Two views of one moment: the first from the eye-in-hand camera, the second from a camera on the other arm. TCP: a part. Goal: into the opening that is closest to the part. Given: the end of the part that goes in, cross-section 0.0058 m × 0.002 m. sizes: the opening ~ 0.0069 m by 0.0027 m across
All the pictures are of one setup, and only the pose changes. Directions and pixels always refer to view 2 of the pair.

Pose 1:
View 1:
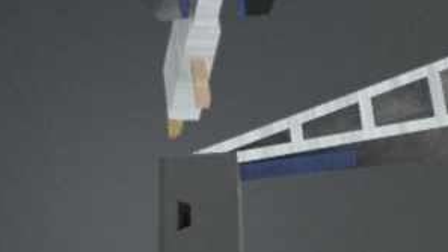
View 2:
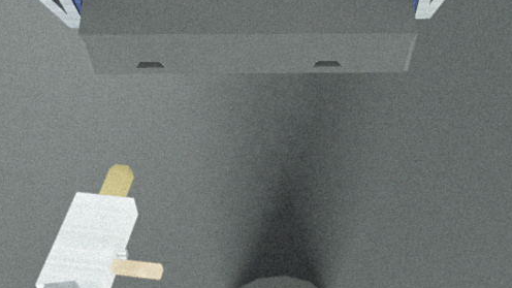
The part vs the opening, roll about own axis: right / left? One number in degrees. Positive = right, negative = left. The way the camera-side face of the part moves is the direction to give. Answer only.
-5
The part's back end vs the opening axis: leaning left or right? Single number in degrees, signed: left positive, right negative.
13
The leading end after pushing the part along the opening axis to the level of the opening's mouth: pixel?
[131, 64]
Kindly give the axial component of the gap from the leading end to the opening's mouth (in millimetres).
26 mm

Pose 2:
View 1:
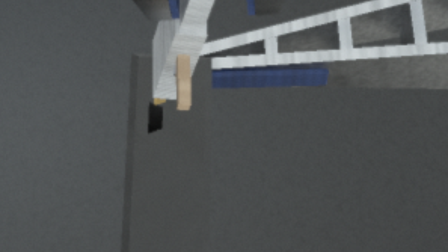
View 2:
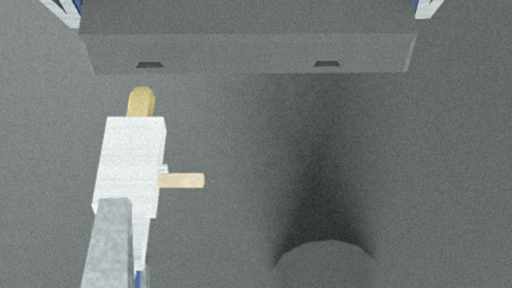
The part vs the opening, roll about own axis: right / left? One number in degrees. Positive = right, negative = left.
-2
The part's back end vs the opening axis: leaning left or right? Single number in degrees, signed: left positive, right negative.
3
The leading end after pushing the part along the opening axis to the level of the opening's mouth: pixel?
[144, 64]
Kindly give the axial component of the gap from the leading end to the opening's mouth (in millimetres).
6 mm

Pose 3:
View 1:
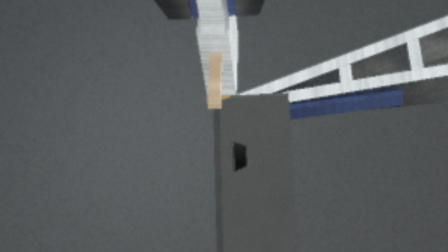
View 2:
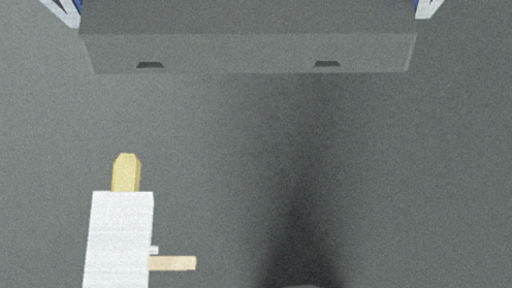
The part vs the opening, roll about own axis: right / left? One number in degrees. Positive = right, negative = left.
3
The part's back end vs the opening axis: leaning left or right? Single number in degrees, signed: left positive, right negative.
0
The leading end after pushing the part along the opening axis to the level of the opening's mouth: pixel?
[135, 68]
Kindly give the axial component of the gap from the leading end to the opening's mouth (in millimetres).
22 mm

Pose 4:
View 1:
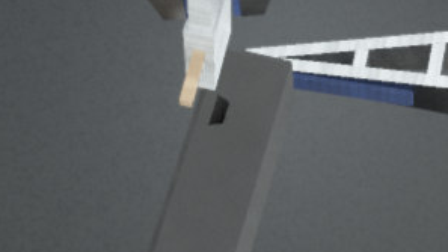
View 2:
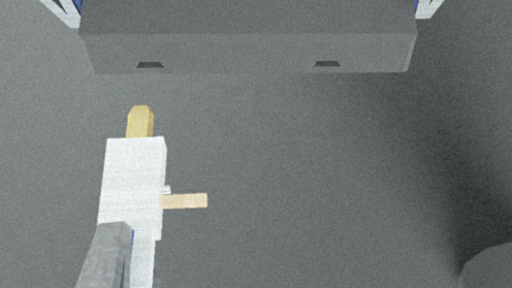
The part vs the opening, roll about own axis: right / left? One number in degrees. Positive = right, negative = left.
-3
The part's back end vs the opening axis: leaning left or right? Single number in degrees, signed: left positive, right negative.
0
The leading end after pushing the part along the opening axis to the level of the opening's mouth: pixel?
[144, 69]
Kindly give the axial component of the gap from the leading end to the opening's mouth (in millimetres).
10 mm

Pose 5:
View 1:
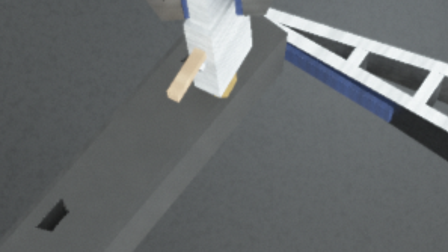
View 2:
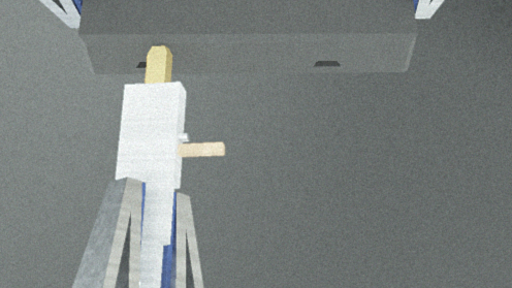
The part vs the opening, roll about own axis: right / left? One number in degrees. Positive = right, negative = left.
-9
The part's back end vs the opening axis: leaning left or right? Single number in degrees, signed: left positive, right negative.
0
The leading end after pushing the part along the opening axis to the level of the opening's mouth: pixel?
[159, 42]
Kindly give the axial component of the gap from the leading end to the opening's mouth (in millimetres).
1 mm

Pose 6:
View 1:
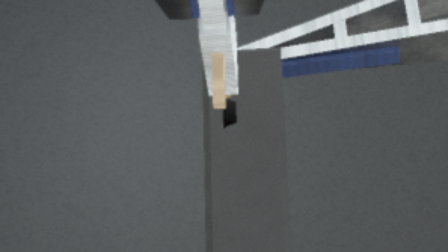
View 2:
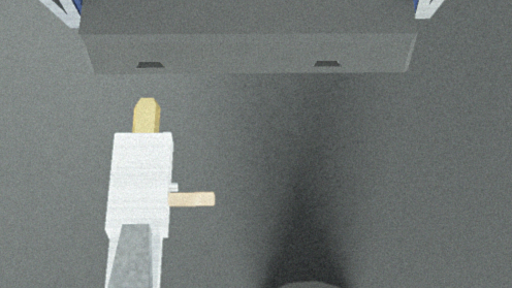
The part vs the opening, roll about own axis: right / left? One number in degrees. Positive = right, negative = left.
0
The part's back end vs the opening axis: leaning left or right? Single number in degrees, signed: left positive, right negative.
0
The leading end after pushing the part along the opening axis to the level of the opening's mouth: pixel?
[150, 65]
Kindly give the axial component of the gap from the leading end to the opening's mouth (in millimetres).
9 mm
